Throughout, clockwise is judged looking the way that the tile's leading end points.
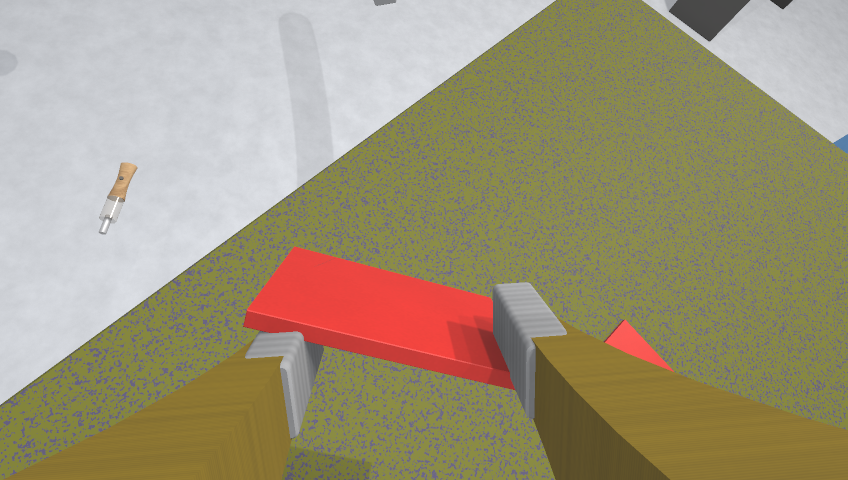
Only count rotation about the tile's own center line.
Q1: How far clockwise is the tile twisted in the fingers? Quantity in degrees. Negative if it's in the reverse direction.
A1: 19
